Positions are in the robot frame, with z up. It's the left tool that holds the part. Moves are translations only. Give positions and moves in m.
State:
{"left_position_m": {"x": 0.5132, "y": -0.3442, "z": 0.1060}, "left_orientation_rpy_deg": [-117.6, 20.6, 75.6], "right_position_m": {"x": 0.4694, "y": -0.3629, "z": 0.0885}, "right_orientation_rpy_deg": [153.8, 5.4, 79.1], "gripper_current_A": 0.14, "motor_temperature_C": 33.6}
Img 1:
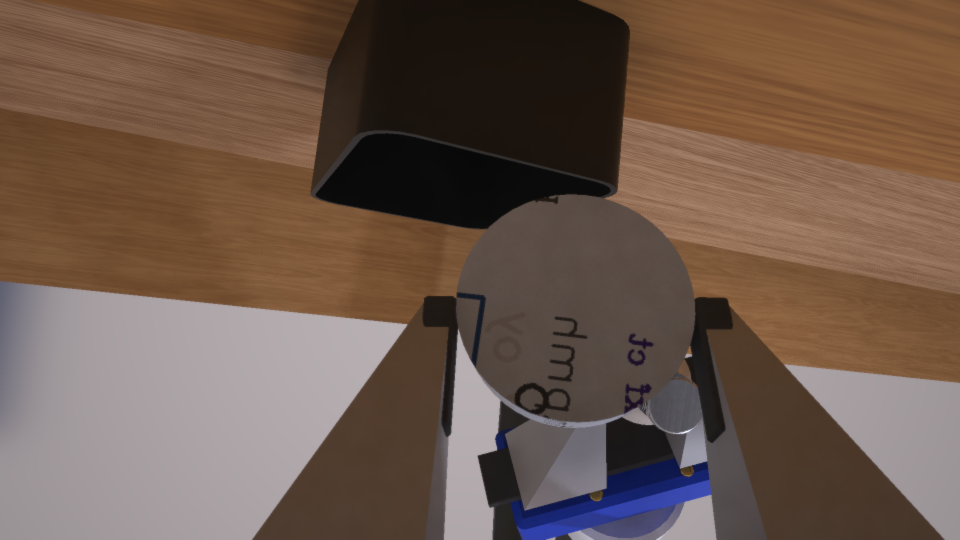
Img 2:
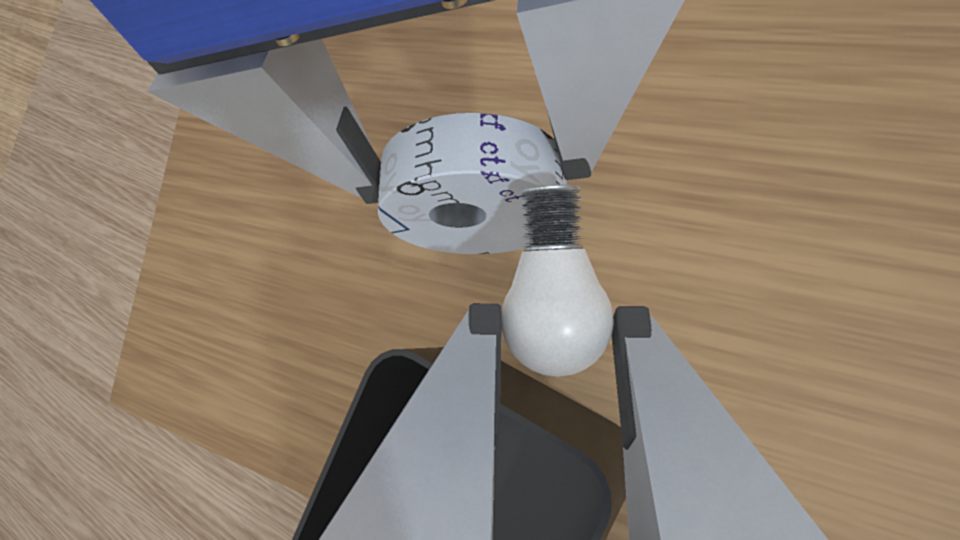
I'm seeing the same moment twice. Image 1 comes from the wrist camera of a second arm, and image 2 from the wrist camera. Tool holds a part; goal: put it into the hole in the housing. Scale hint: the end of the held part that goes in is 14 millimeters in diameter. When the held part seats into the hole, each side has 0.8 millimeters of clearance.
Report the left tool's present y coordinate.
-0.3442
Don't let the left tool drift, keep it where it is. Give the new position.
{"x": 0.5132, "y": -0.3442, "z": 0.1060}
